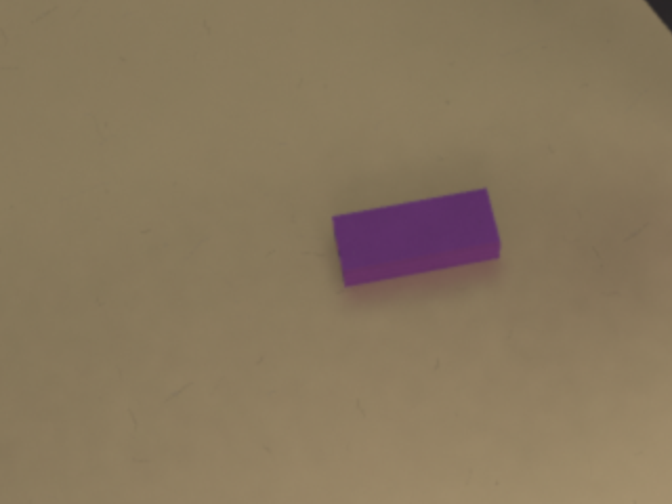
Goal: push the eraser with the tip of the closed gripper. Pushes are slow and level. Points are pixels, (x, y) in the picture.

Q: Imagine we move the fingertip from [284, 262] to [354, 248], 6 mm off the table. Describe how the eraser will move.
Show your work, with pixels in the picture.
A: In the picture, it goes mostly right.
The center of mass is at [416, 237].
The push's line passes through the center of mass.
Pushing right, through the center of mass, slides it with almost no turn.
Answer: It slides along with almost no turn.
